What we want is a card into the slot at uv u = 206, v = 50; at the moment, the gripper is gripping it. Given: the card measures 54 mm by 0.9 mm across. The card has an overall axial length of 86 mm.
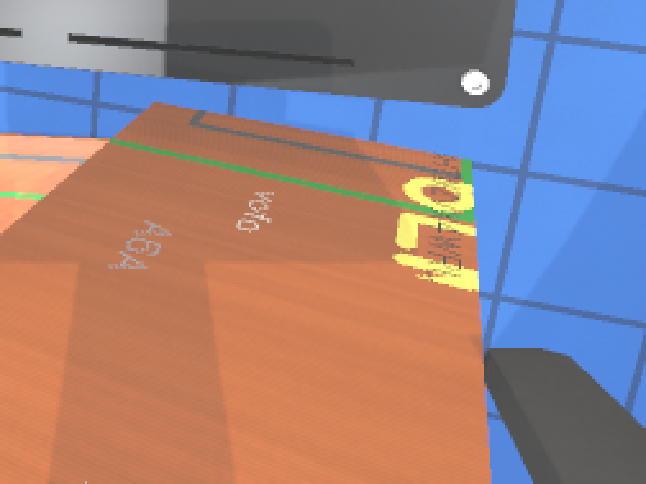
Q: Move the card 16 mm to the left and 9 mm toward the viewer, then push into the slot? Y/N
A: No. Swing the card's back end 16 deg to the right and 8 deg away from the viewer, pivoting on its leading end. Roll it 4 deg clockwise, as seen from its back end. Then make that move, and push it straight in.

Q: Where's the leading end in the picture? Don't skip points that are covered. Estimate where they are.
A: (297,129)

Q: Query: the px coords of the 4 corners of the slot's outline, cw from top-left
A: (74,35), (348,60), (347,66), (74,41)

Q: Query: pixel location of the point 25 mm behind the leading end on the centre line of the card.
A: (258,200)

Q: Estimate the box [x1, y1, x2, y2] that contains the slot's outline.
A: [74, 35, 348, 66]

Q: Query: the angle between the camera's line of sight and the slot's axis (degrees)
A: 26

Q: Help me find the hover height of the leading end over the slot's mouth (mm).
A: 11

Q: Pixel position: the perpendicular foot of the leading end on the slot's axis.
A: (202,78)

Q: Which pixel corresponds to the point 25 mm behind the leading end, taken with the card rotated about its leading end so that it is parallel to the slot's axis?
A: (309,234)

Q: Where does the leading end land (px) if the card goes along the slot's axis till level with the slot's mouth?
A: (293,97)
